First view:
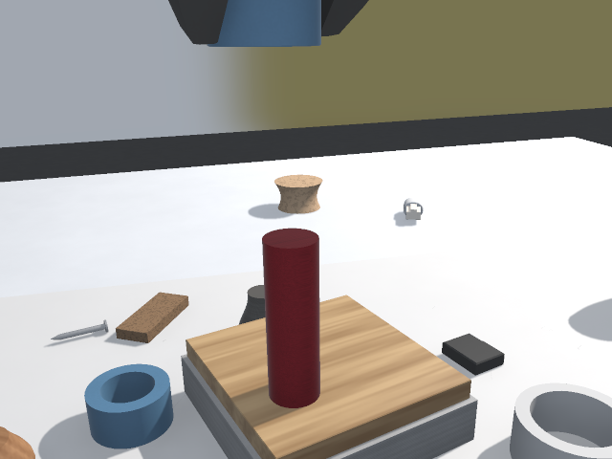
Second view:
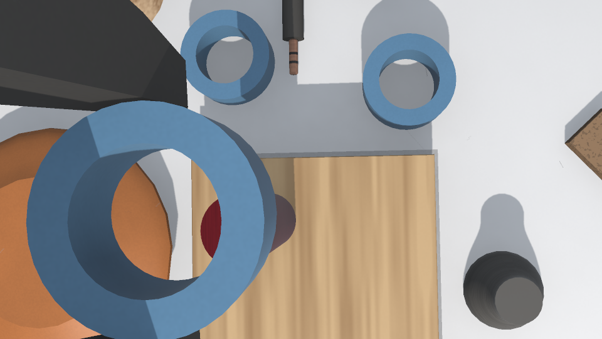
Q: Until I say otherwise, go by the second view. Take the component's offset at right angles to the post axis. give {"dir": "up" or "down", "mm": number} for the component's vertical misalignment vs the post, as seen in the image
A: {"dir": "up", "mm": 6.5}
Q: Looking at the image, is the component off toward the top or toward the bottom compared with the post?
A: It's off toward the top of the image.
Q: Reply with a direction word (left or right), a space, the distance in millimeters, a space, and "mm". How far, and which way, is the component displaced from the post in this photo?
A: right 1.3 mm
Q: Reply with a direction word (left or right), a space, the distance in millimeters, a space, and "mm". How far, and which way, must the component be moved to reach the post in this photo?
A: left 1.3 mm
